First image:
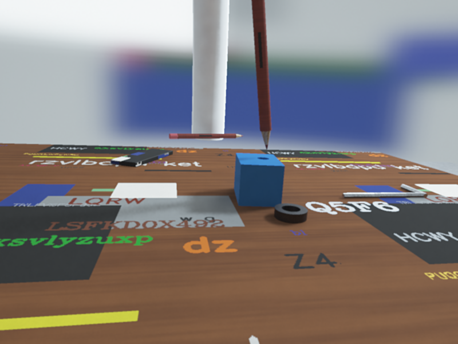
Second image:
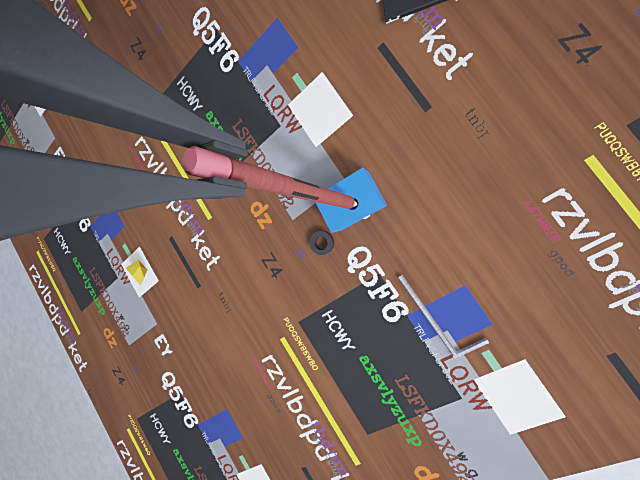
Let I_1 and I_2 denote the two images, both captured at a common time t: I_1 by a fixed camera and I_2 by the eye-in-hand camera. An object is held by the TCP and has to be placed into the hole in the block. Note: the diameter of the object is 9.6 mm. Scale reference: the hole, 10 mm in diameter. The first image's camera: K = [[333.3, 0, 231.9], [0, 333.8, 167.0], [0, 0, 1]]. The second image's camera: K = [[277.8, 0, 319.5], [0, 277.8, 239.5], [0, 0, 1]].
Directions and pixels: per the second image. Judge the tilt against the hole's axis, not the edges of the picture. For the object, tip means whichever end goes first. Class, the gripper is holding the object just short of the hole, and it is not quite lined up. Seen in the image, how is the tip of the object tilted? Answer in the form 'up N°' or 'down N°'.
down 4°
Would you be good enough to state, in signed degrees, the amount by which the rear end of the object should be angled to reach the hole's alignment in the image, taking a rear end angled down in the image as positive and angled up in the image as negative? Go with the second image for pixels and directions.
+4°
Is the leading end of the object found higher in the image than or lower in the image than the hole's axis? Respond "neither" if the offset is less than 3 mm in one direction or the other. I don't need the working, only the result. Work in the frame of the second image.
neither
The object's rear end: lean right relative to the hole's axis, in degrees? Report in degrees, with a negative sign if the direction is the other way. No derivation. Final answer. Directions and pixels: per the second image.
-10
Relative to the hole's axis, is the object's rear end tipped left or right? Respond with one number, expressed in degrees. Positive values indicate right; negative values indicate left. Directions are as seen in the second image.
-10
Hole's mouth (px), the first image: (263, 158)
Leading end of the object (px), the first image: (266, 149)
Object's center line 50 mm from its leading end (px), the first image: (263, 87)
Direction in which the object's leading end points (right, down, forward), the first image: [0.09, 0.94, 0.34]
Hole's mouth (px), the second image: (352, 203)
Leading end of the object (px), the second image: (357, 204)
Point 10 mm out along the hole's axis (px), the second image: (349, 203)
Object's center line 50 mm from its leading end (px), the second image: (326, 196)
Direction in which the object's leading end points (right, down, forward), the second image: [0.50, -0.01, 0.87]
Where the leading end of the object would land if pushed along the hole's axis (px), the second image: (358, 204)
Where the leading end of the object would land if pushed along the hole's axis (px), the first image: (266, 157)
